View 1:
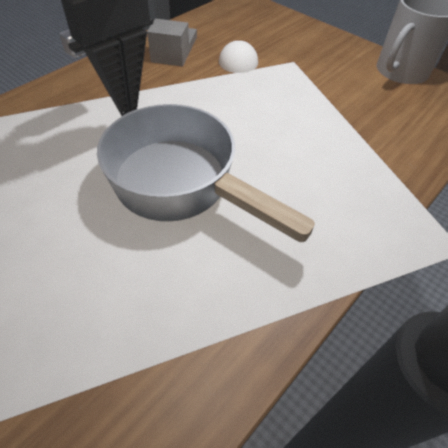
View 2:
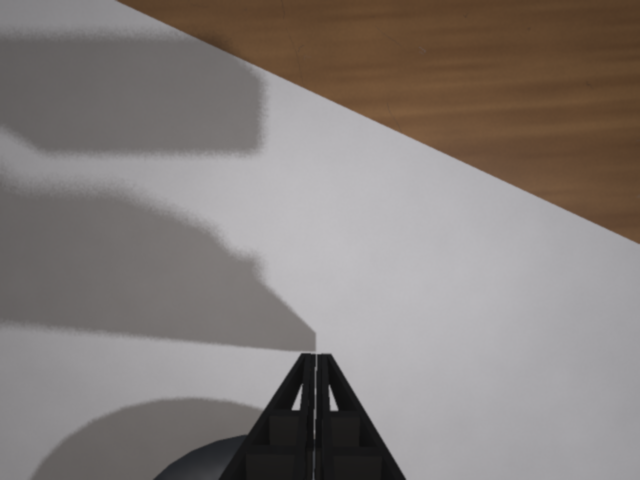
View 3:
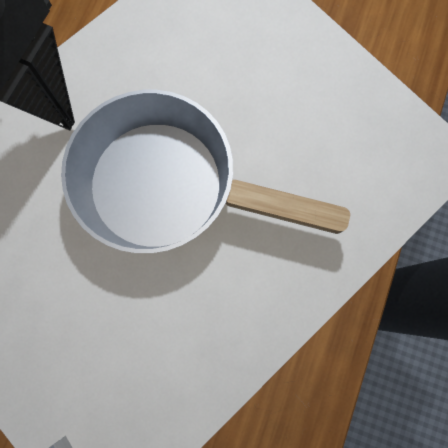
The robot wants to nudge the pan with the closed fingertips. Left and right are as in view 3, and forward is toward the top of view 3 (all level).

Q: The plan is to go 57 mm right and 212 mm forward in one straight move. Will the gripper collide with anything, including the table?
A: Yes
